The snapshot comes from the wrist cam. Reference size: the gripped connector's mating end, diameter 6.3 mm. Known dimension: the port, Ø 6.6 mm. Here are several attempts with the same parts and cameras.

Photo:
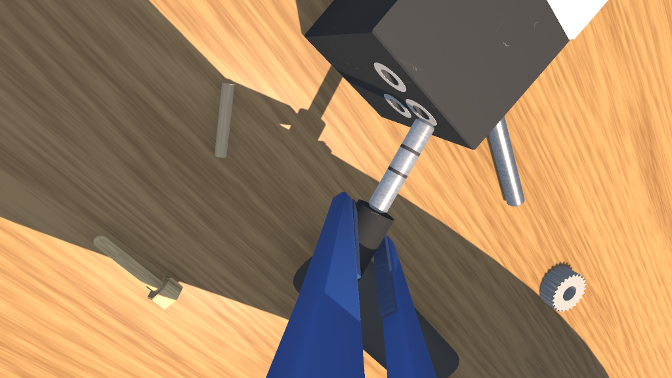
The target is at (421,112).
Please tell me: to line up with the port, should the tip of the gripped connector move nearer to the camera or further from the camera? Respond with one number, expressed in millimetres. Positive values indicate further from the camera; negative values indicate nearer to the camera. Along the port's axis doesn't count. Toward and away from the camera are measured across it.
4.0
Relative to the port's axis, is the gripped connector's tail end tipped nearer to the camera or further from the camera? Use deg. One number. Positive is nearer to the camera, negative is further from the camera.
-7

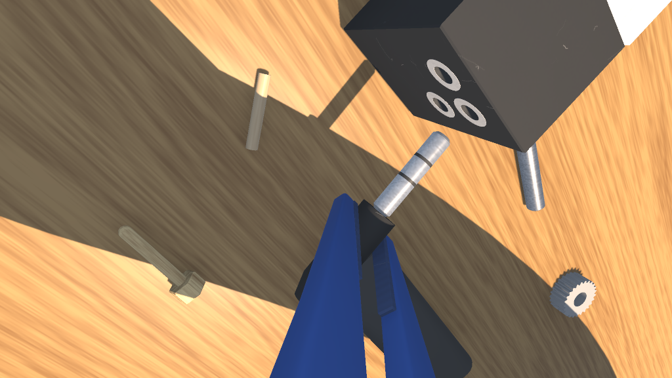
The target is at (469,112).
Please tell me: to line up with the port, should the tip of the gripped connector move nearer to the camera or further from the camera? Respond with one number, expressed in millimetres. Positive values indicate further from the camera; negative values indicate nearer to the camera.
-1.3
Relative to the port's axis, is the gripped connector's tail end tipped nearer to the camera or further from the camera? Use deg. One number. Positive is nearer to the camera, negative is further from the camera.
-3

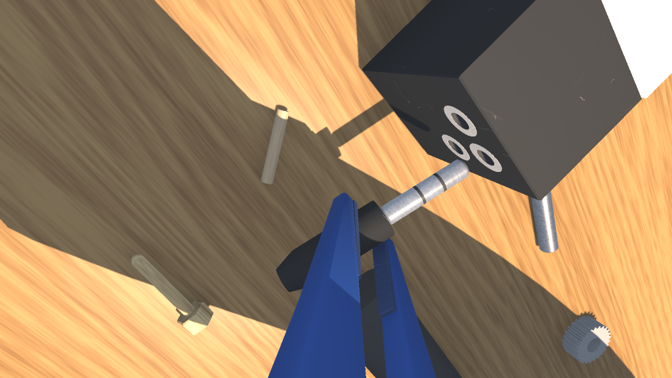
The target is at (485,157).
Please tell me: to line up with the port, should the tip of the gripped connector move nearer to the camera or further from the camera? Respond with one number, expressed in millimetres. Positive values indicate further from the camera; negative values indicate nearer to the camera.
-4.5
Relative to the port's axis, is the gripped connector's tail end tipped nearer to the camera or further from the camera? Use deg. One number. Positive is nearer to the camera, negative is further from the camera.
5

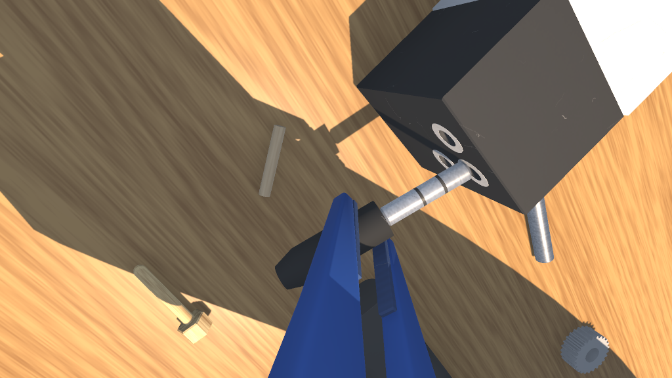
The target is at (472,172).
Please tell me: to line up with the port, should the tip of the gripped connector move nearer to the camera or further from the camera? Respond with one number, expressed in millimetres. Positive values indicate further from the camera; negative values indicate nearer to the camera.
1.4
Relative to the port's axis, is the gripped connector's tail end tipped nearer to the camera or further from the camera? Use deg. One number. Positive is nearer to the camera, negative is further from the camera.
3

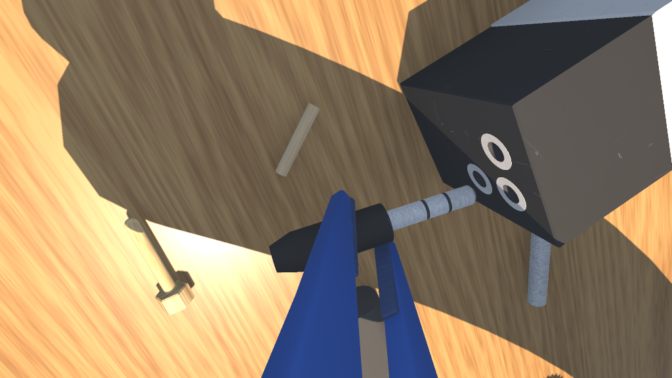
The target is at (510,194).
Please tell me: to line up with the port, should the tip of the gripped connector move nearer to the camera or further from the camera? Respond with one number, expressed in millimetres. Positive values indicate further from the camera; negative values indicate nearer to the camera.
-8.9
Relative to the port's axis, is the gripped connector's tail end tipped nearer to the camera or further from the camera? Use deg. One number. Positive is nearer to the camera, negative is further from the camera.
8

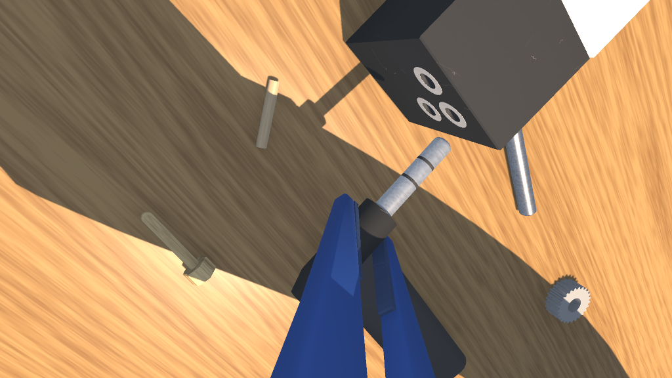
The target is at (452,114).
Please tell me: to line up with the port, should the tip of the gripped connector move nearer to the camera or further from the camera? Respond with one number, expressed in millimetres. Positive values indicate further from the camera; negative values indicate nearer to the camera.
8.2
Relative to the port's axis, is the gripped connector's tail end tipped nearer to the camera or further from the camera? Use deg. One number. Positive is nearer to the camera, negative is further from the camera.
6

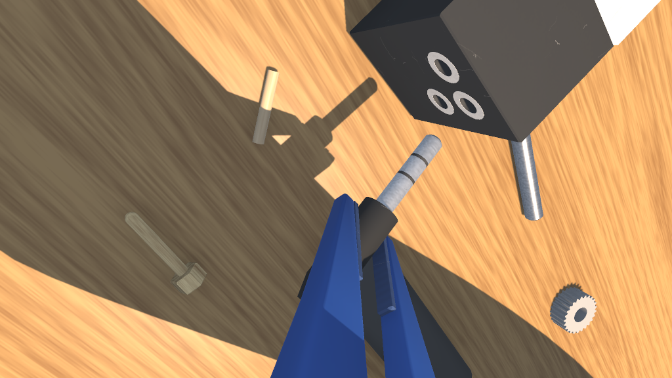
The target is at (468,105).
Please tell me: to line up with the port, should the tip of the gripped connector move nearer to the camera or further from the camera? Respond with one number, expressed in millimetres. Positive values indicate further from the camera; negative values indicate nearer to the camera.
-6.1
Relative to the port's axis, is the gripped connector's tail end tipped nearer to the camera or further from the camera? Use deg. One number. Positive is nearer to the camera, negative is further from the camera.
10

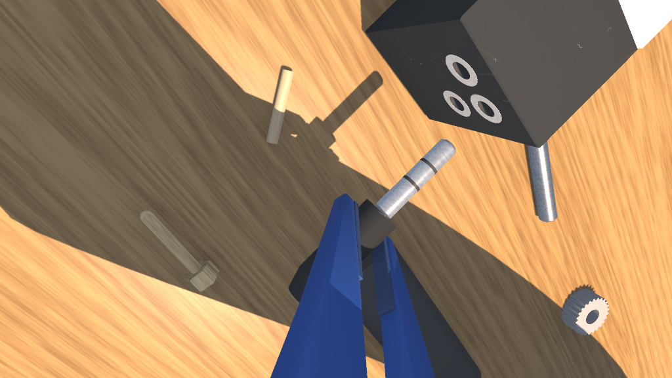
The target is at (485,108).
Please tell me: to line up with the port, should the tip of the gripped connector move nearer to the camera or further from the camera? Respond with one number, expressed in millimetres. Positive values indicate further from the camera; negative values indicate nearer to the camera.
0.0
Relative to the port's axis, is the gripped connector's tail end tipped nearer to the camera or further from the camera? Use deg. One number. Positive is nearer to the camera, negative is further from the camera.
0
